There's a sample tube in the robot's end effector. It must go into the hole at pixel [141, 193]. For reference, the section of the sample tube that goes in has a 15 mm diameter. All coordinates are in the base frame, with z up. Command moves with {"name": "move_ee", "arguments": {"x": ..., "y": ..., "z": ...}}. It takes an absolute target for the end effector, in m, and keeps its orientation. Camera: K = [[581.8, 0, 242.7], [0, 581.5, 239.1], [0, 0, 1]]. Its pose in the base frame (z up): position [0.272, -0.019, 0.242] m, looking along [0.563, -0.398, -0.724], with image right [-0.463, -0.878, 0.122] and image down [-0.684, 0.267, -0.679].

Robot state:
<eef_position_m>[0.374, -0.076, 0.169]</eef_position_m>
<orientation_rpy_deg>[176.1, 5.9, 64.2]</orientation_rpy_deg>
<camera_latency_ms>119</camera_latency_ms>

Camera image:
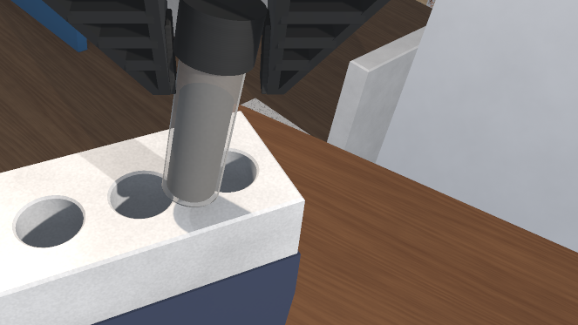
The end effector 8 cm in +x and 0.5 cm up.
{"name": "move_ee", "arguments": {"x": 0.454, "y": -0.076, "z": 0.174}}
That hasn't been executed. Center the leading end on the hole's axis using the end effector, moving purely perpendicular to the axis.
{"name": "move_ee", "arguments": {"x": 0.383, "y": -0.066, "z": 0.168}}
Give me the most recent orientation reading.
[176.1, 5.9, 64.2]
